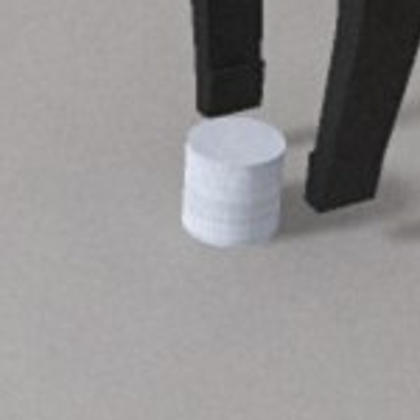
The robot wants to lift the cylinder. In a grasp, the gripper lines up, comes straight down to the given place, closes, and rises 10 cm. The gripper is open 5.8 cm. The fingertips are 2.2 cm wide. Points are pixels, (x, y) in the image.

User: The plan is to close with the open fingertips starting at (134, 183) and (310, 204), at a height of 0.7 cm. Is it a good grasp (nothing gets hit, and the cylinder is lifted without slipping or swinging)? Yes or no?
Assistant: Yes
